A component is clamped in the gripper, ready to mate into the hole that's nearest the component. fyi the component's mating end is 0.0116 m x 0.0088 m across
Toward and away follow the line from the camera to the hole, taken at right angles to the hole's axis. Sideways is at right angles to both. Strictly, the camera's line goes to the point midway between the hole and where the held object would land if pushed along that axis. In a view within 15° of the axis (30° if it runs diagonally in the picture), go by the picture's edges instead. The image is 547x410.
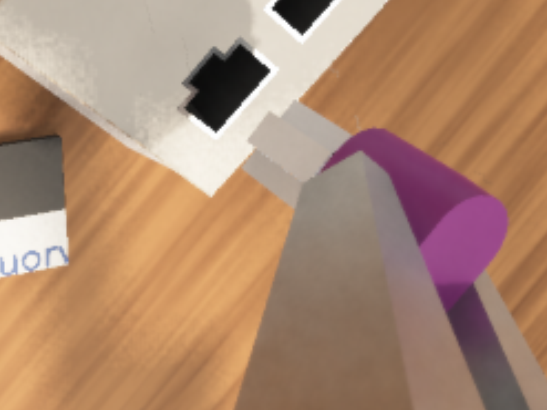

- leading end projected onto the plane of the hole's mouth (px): (245, 106)
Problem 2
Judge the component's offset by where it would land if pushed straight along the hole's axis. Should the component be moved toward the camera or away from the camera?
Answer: toward the camera
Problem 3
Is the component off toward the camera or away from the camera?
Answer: away from the camera
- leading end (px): (281, 144)
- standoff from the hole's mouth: 13 mm
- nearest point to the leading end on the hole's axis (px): (262, 127)
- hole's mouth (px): (227, 89)
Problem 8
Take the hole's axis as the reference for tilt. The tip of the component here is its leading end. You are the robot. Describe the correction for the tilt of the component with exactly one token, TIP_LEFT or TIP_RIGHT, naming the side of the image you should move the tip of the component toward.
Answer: TIP_RIGHT
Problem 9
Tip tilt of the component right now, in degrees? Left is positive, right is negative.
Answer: +8°
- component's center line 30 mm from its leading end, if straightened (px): (384, 256)
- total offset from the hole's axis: 4 mm
